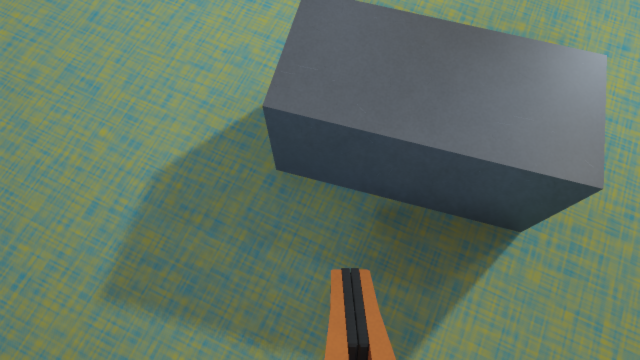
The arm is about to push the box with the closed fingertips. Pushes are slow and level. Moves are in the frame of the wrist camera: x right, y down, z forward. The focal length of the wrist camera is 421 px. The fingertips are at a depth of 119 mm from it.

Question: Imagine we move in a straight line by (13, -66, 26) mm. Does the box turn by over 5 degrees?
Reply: Yes.

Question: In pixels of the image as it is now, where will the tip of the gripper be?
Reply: (380, 69)

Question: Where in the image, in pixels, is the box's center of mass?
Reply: (420, 119)

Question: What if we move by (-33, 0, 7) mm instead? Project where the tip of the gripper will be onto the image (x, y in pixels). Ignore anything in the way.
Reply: (239, 273)

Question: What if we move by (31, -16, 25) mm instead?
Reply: (434, 214)

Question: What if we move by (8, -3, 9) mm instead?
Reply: (372, 260)

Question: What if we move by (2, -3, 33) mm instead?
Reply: (348, 249)
